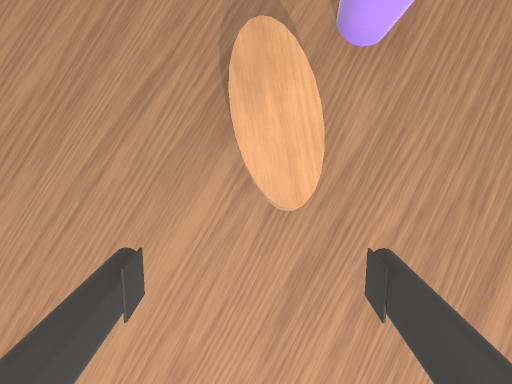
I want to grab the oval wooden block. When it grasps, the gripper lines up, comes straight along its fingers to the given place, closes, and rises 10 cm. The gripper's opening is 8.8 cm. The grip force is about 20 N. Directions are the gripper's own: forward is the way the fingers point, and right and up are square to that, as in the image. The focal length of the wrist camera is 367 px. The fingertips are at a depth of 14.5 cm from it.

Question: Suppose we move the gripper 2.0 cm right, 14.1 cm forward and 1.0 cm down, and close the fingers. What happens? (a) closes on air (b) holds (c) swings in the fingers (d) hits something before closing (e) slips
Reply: e
